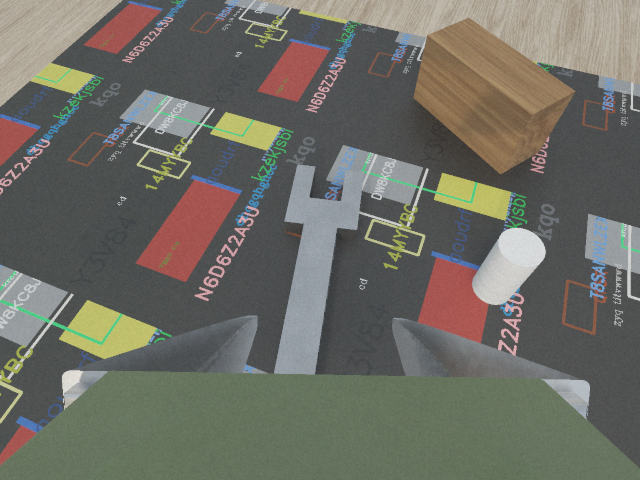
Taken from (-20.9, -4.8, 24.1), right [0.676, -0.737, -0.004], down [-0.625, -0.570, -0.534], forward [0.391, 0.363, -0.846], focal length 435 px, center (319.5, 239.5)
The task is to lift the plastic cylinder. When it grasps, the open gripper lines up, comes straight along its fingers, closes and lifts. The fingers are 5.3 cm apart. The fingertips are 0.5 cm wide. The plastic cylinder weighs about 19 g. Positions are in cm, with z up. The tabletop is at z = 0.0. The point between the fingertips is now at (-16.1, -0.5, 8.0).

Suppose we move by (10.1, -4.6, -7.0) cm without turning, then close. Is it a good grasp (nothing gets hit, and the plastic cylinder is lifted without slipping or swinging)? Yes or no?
No

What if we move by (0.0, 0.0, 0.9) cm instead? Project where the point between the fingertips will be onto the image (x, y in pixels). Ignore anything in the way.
(324, 313)

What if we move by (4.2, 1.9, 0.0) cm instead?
(356, 230)
